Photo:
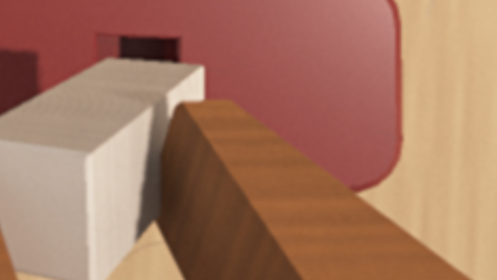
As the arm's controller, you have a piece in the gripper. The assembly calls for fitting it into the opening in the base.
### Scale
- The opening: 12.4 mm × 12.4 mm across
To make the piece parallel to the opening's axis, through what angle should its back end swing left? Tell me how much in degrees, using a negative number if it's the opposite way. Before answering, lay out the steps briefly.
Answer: Tip at (156, 106)
30 mm back along its center line: (84, 163)
If it were straight, that would be at (207, 158)
The difference has a component of 119.3 px left
At about 10.22 px/mm, that's 119.3 / 10.22 = 11.7 mm
Its back end leans asin(11.7 / 30) = 23° that way, so its tip points right
Answer: -23
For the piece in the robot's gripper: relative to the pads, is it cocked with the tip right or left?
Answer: right
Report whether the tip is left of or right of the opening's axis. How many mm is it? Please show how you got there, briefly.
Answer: Tip at (156, 106), opening at (137, 75)
Gap along the axis ≈ 26.3 mm
Pushed straight in, it lands at (128, 77)
Its miss has a component of 9.0 px left
Scale that way ≈ 6.56 px/mm
Offset = 9.0 / 6.56 = 1.4 mm
Answer: left, 1.4 mm
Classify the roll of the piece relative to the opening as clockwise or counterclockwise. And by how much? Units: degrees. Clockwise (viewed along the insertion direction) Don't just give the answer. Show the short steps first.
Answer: Across its tip, its midline runs from (155, 64) to (157, 148)
Matched to the opening, that would run from (156, 64) to (156, 148)
So it's rolled about 1° counterclockwise
Answer: counterclockwise, 1°
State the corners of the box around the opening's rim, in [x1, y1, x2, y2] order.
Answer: [96, 35, 178, 116]
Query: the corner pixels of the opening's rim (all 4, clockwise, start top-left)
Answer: (96, 35), (178, 38), (178, 116), (96, 112)
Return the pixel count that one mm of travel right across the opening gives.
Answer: 6.6
